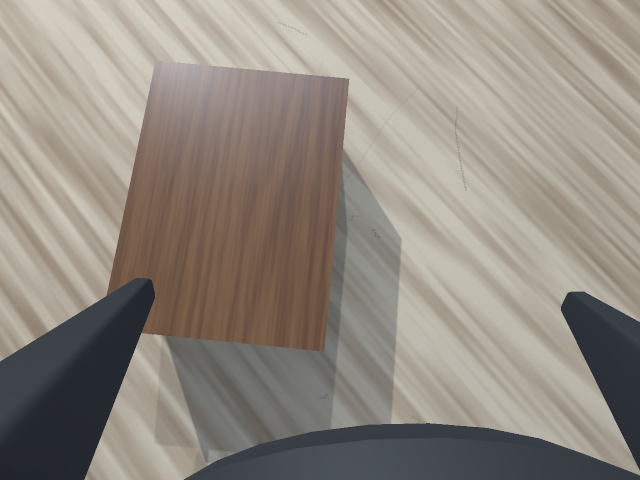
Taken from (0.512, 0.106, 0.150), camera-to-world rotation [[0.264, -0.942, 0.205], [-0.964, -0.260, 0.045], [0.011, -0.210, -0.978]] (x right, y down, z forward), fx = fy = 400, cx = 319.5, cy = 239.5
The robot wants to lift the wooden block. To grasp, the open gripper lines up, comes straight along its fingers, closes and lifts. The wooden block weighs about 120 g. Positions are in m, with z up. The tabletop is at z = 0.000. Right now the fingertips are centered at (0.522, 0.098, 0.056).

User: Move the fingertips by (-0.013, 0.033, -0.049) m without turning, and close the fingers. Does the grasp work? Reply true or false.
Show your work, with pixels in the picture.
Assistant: Open fingertips: (105, 312) and (380, 320)
Their height above the table: 0.007 m
Way in: clear.
The fingers overlap it by 0.015 m from their tips.
Width at the pads: 0.058 m
Once gripped, the pads press on it head-on.
Weight: about 120 g
Center of mass: (246, 215)
The pads can hold that.
Answer: true
